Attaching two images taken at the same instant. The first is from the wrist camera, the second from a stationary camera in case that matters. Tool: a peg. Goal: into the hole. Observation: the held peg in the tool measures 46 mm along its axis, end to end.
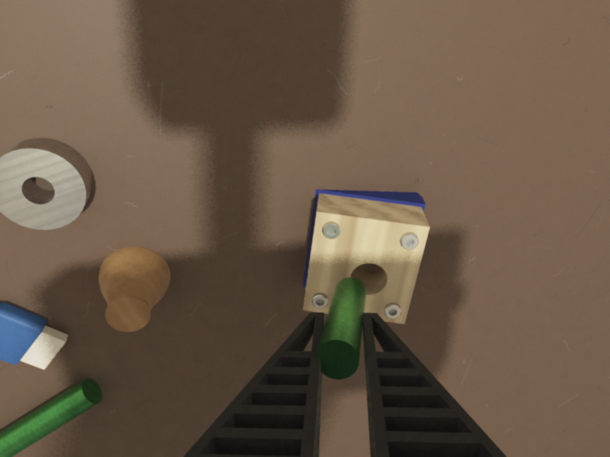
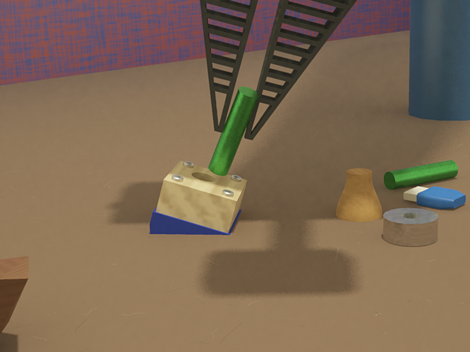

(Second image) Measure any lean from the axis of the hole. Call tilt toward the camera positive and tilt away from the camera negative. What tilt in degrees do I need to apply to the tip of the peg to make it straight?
+12°
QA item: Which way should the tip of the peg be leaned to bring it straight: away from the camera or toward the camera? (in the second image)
The tip should be leaned 12° toward the camera.
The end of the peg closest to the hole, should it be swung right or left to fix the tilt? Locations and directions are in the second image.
It should be swung right.
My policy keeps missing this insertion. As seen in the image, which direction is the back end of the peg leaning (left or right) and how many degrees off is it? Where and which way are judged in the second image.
Right, 6 degrees
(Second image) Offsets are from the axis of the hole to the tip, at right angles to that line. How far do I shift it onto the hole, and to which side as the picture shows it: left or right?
6.1 mm to the left
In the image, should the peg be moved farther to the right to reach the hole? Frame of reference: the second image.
No
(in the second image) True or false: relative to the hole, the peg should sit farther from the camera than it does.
False
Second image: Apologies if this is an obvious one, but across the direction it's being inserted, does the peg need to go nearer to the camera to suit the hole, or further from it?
nearer
